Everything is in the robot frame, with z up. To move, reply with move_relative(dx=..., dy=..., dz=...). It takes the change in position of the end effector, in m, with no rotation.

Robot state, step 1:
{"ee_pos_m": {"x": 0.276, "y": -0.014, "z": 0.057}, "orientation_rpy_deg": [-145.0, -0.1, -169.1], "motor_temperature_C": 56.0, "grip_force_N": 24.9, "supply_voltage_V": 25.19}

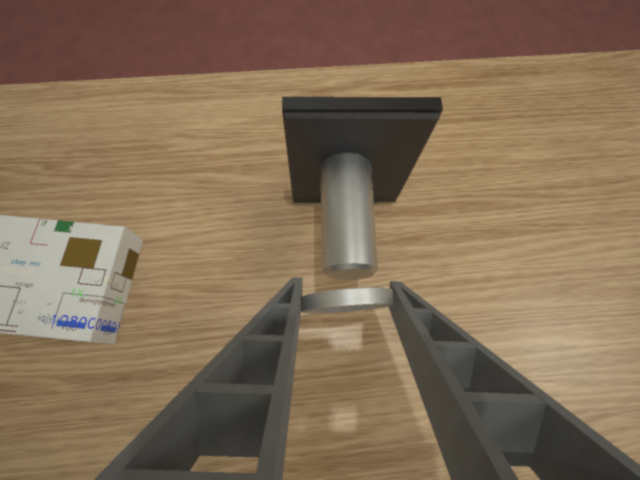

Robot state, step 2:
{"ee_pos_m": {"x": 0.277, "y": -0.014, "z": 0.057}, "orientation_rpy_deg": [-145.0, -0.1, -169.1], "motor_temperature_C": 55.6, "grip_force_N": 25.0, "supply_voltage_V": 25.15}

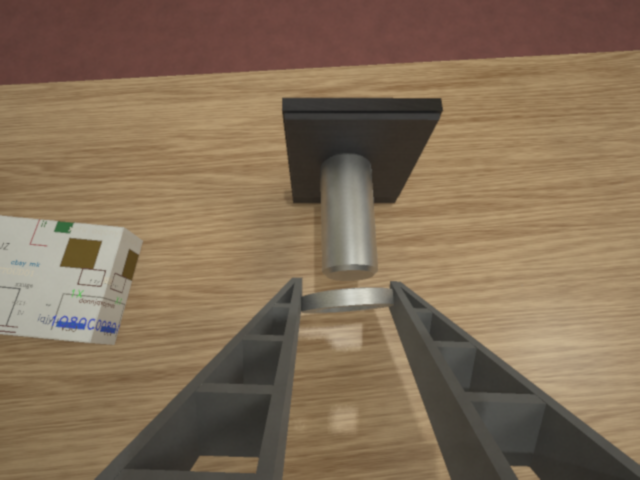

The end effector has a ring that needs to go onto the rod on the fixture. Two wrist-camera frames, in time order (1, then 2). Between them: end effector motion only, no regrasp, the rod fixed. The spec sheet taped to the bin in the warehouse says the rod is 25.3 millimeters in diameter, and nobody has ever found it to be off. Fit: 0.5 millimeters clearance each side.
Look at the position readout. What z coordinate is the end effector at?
0.057
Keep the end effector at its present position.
move_relative(dx=0.000, dy=0.000, dz=0.000)
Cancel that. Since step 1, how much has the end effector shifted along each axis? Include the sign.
{"x": 0.001, "y": 0.000, "z": 0.000}
